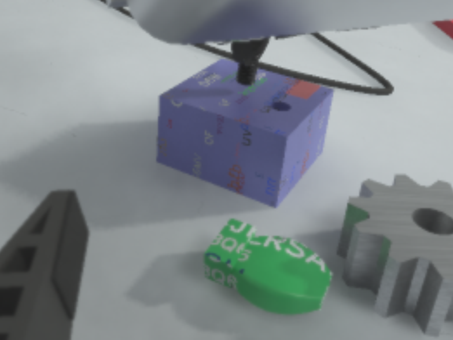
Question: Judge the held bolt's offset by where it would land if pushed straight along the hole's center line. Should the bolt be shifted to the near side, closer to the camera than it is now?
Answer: Yes

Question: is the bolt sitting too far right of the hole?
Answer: no

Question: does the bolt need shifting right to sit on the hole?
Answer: yes
